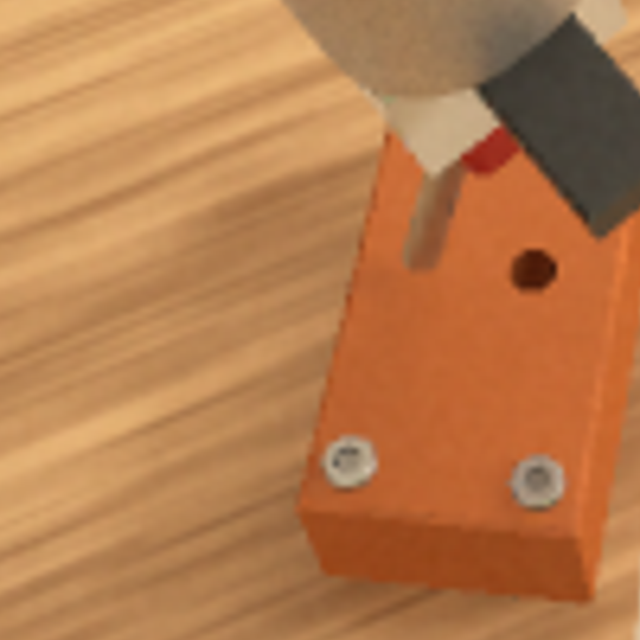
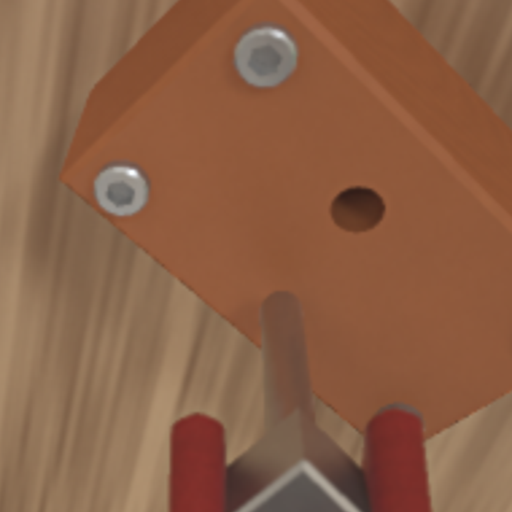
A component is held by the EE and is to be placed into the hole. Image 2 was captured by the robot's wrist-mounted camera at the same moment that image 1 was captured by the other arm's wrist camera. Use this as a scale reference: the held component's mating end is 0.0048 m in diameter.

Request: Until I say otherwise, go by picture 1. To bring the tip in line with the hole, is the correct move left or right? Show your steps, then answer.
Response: Tip at [420, 259], hole at [532, 270]
Gap along the axis ≈ 4.3 mm
Pushed straight in, it lands at [425, 275]
Its miss has a component of 105.6 px left
Scale that way ≈ 8.22 px/mm
Offset = 105.6 / 8.22 = 12.8 mm
=> Right
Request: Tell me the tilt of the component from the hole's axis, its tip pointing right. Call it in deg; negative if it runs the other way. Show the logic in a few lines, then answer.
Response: Tip at [420, 259]
10 mm back along its center line: [433, 213]
If it were straight, that would be at [409, 219]
The difference has a component of 25.0 px right
At about 8.53 px/mm, that's 25.0 / 8.53 = 2.9 mm
Its rear end leans asin(2.9 / 10) = 17° that way, so its tip points left
=> -17
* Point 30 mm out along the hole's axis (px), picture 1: [506, 147]
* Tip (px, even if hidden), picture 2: [280, 308]
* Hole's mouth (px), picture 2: [357, 209]
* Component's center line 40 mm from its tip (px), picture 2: [294, 473]
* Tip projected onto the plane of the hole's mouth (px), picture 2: [283, 286]
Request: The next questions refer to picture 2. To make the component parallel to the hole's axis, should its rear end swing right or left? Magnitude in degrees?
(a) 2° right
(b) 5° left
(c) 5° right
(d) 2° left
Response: b
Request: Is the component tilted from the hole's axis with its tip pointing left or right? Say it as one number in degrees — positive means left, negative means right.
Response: 5
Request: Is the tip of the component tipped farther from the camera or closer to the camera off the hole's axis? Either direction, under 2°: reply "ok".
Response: Farther
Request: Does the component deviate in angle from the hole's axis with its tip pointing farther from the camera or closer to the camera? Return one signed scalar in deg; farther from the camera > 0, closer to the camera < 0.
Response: 16
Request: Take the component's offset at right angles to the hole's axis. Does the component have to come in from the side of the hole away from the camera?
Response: Yes
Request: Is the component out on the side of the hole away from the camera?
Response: Yes
